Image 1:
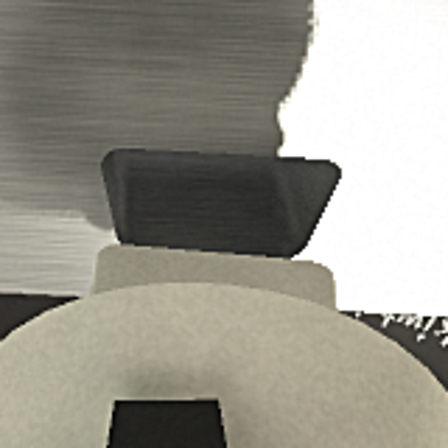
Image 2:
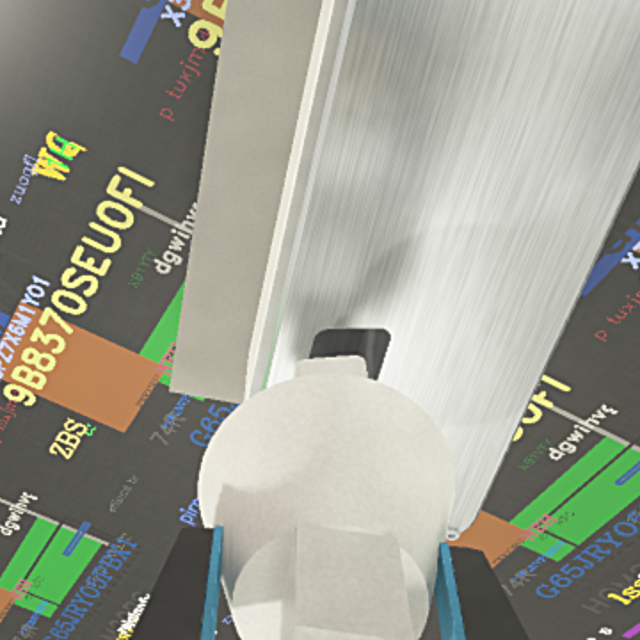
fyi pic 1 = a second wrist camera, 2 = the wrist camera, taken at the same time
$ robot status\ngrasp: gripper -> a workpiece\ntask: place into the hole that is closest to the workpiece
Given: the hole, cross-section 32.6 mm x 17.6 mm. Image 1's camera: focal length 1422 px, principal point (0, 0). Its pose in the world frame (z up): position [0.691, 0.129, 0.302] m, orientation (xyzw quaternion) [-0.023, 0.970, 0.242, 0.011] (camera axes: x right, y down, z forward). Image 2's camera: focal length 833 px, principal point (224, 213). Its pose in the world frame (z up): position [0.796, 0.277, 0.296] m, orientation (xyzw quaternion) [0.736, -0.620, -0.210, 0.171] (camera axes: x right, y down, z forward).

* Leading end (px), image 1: (211, 297)
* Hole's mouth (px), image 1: (216, 206)
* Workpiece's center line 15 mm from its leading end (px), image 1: (209, 376)
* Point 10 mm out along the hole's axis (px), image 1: (224, 251)
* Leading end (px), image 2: (320, 404)
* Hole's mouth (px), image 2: (341, 375)
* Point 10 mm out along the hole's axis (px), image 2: (342, 404)
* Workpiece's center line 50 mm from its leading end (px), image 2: (328, 585)
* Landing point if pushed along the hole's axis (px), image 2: (320, 367)
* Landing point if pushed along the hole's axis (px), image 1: (202, 237)
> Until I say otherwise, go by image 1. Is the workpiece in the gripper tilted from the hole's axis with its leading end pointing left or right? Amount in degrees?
Right, 6.2°
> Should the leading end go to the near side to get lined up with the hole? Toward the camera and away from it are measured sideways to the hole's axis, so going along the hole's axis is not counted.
Yes
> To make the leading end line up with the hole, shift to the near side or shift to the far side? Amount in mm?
Near side, 5 mm
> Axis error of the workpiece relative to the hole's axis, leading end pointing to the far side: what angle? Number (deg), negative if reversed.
1.5
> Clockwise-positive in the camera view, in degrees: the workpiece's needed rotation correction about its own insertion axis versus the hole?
2.6°
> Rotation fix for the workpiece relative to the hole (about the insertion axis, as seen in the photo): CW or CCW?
CW
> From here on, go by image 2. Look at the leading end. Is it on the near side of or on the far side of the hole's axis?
Near side
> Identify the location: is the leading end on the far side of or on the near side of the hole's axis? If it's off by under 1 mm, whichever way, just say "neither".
Near side
